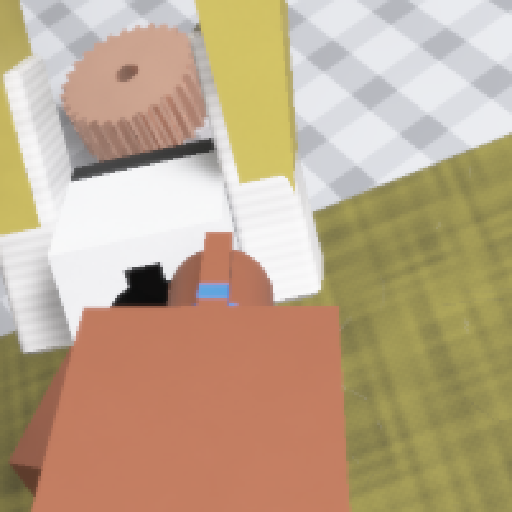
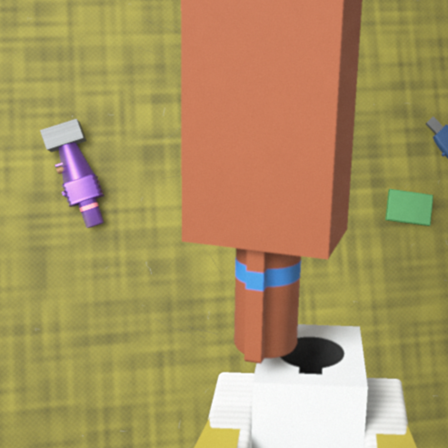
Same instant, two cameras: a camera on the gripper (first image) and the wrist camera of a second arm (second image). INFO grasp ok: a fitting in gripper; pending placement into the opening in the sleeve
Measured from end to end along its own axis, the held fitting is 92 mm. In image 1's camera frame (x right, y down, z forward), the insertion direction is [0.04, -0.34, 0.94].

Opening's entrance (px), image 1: [160, 330]
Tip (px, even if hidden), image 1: [221, 292]
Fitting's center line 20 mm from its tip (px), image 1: [213, 385]
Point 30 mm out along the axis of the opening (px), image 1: [140, 479]
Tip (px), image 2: [265, 343]
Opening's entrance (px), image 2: [311, 352]
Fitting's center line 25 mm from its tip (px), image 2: [270, 207]
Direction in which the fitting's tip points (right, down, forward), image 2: [-0.06, 0.97, 0.25]
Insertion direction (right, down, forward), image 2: [-0.04, 0.97, 0.25]
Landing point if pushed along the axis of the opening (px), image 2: [265, 363]
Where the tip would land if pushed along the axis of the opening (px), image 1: [222, 277]

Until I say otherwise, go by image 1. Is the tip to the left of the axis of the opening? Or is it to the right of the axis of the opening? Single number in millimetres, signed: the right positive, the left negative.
6.1

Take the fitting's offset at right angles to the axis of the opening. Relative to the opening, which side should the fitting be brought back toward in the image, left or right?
Left

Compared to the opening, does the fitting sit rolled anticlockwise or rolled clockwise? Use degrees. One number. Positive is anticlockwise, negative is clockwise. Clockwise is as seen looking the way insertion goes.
-12

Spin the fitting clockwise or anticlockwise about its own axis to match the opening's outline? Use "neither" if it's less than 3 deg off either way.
Anticlockwise

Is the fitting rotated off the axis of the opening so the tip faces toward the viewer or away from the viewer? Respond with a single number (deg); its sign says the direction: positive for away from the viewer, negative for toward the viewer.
0

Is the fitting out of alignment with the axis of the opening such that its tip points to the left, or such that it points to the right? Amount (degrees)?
1 deg right

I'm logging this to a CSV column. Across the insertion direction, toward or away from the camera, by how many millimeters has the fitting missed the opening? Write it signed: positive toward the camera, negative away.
7.2

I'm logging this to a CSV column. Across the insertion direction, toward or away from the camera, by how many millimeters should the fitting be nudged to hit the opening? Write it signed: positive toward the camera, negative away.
-7.2
